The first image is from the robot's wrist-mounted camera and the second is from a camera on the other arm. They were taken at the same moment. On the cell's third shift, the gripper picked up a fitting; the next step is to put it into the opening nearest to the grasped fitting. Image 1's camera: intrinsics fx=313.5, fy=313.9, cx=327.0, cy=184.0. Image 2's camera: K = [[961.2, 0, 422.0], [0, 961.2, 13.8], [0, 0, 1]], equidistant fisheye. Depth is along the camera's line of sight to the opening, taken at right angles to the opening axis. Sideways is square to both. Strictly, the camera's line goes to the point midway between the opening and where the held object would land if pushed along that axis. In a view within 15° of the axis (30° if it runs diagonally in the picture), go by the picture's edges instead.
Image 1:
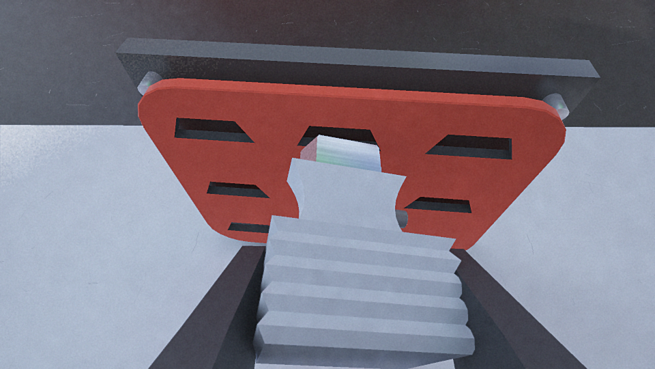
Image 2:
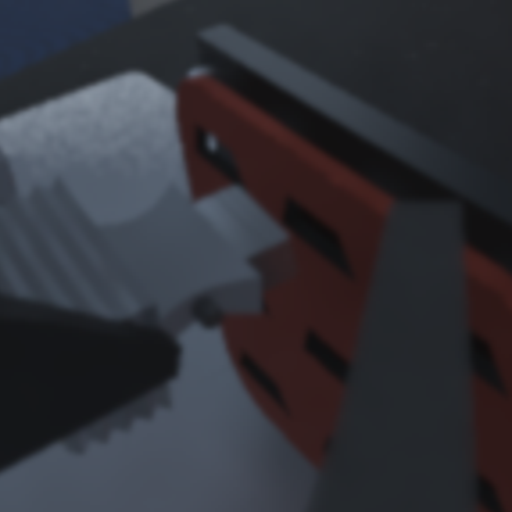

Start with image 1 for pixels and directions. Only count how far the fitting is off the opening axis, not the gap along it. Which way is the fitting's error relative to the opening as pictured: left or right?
Right
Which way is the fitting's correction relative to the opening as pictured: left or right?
Left
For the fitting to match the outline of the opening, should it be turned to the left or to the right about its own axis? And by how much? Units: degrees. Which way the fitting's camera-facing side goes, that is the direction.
13.5 degrees left
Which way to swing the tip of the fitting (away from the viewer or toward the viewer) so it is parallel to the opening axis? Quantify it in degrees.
0.5 degrees toward
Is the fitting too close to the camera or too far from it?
Too close
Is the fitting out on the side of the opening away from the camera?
No
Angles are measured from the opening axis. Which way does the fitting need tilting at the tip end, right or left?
Right
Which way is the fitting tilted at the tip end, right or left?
Left
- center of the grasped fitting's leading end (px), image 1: x=345, y=148
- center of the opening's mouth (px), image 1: x=339, y=138
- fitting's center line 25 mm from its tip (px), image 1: x=347, y=229
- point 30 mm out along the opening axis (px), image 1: x=331, y=222
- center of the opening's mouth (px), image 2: x=314, y=232
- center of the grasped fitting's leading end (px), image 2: x=263, y=223
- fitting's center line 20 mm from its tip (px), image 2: x=169, y=266
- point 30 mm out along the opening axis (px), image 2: x=176, y=292
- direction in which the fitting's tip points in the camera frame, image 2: [0.74, -0.28, 0.61]
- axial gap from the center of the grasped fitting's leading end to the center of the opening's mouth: 11 mm
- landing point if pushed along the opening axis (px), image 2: x=314, y=201
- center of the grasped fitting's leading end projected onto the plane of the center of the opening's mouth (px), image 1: x=347, y=119
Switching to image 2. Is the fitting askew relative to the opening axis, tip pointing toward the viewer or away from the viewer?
away
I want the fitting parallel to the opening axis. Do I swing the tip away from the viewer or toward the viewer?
toward
